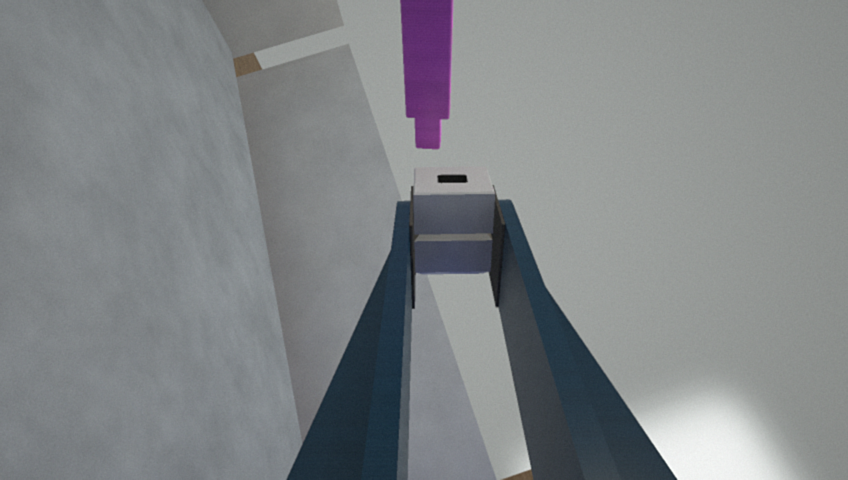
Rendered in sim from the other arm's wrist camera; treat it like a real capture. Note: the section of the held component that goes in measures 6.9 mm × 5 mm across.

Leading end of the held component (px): (428, 143)
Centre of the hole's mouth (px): (452, 178)
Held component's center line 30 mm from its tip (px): (427, 41)
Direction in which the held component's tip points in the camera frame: [0.01, 0.65, 0.76]
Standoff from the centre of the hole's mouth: 3 mm
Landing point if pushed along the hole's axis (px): (428, 153)
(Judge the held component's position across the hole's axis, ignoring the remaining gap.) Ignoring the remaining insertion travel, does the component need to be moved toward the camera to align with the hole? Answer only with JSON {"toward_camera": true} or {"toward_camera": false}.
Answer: {"toward_camera": true}
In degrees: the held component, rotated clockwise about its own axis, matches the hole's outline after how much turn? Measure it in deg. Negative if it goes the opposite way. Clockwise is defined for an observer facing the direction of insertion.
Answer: -6
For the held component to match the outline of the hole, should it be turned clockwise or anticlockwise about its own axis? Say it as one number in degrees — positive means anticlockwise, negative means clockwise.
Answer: 6
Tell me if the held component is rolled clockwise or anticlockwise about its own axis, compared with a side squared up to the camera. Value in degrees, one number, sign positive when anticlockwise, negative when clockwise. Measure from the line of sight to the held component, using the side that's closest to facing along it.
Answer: -6
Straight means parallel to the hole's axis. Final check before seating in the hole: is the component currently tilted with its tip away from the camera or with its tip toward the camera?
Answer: It is tilted with its tip 20° away from the camera.
